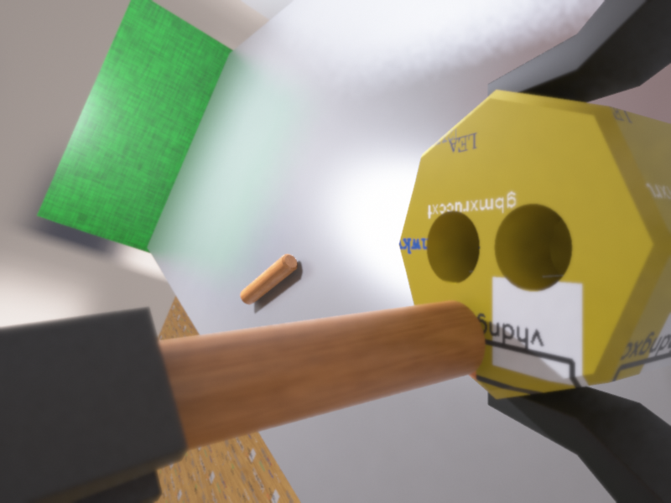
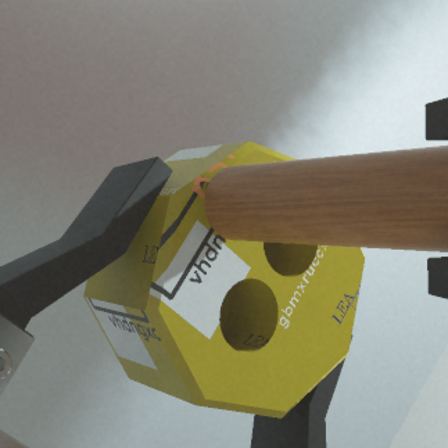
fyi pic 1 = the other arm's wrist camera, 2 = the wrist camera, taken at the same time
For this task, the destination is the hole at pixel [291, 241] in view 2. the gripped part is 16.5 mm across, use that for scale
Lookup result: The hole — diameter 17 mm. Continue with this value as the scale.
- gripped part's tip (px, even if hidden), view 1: (461, 336)
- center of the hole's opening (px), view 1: (451, 247)
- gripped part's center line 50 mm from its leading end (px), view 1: (249, 379)
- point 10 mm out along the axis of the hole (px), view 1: (418, 247)
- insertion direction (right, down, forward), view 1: [0.86, 0.00, 0.51]
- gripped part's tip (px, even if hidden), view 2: (230, 203)
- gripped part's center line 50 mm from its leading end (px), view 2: (405, 199)
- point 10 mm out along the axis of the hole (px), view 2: (321, 242)
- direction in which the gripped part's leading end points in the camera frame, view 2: [-0.46, 0.01, 0.89]
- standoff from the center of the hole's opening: 1 mm
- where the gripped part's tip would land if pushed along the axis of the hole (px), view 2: (228, 203)
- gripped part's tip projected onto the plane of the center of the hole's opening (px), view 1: (463, 336)

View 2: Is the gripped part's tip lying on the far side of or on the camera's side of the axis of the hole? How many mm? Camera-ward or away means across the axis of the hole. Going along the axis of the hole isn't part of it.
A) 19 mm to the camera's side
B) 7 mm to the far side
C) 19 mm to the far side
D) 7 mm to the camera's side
A

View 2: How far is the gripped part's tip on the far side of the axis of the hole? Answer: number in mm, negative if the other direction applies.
-19

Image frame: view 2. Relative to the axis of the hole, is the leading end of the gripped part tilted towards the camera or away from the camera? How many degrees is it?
away, 2 degrees

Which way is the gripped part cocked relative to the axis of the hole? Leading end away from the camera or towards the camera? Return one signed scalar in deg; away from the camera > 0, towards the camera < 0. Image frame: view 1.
+1

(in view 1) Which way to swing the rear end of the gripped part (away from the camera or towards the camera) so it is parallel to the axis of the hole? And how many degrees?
away, 1 degree
